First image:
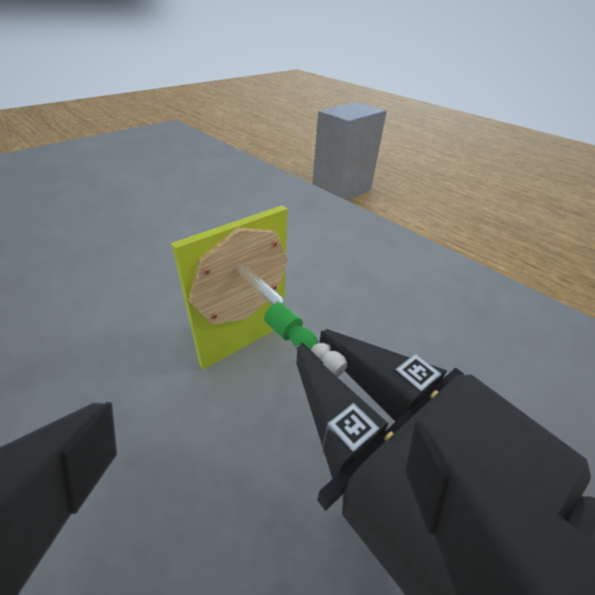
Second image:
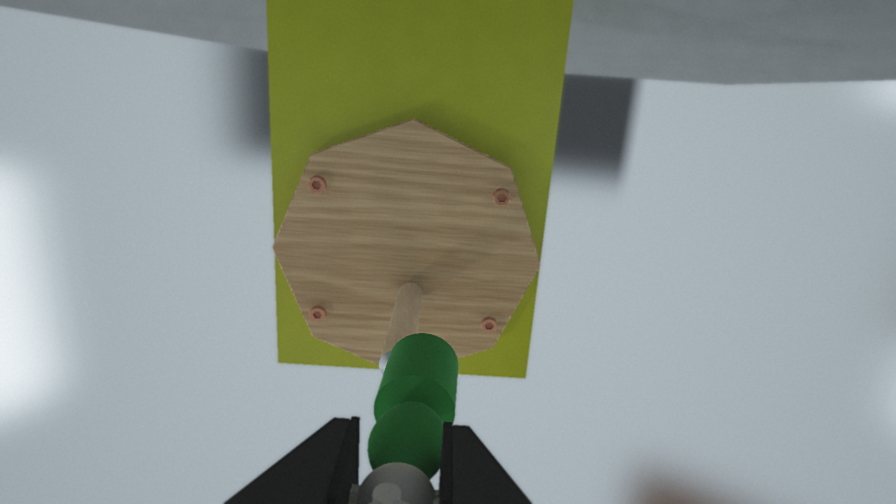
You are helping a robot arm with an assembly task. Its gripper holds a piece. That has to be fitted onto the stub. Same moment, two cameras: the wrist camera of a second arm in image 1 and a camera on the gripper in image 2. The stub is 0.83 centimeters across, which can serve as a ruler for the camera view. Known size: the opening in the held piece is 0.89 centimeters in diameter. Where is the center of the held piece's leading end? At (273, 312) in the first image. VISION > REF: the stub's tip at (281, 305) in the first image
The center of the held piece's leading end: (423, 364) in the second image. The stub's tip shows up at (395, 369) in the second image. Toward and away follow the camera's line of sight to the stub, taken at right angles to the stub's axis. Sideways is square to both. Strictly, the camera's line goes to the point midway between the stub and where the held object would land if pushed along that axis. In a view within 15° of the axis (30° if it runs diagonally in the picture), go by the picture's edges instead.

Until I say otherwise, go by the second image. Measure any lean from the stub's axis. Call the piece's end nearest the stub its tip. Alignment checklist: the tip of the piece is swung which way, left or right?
right
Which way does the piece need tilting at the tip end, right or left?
Left
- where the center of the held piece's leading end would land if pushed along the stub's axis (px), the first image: (273, 312)
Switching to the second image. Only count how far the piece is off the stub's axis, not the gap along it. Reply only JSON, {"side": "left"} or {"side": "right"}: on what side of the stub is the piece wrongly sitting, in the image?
{"side": "right"}
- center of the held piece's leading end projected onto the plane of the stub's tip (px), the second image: (423, 362)
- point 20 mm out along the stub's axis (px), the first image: (300, 323)
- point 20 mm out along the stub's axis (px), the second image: (384, 420)
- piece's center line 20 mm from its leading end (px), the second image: (413, 414)
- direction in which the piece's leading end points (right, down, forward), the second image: [0.05, -0.29, 0.96]
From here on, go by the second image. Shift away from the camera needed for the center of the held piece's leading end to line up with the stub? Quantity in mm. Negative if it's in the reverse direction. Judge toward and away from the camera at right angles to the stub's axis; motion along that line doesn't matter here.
3.0
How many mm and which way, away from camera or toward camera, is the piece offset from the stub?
3.0 mm toward the camera.
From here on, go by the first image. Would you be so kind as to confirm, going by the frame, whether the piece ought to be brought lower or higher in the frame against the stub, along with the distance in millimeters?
Higher, 7.0 mm
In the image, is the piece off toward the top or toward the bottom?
Bottom
